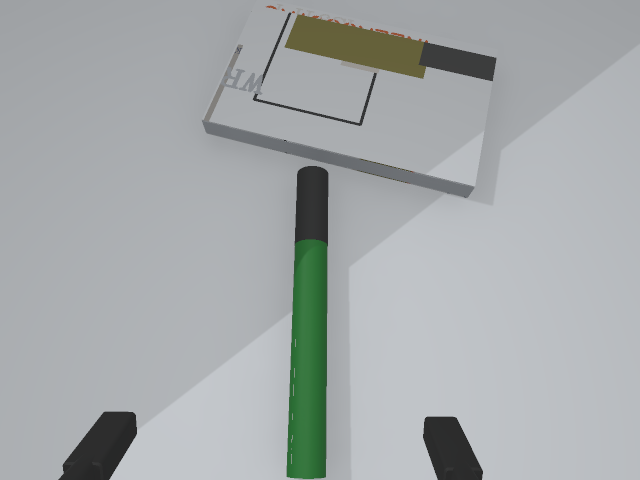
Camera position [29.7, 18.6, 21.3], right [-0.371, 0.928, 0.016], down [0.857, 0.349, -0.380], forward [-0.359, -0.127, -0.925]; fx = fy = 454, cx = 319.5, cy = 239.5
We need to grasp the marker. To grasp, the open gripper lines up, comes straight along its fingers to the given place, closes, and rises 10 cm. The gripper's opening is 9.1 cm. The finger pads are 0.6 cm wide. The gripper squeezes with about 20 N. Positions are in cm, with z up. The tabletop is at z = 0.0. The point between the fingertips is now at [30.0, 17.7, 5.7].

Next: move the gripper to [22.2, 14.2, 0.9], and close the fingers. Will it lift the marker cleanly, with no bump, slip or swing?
Yes.

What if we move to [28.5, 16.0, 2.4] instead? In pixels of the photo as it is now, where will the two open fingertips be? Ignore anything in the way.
[149, 367] and [375, 371]

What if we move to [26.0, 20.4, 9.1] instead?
[258, 313] and [590, 319]

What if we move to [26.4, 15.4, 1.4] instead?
[169, 319] and [376, 323]

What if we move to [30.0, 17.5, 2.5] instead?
[162, 422] and [400, 425]

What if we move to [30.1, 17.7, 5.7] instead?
[136, 423] and [423, 428]

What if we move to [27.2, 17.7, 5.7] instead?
[180, 339] and [447, 344]

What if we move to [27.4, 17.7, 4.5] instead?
[186, 350] and [437, 354]
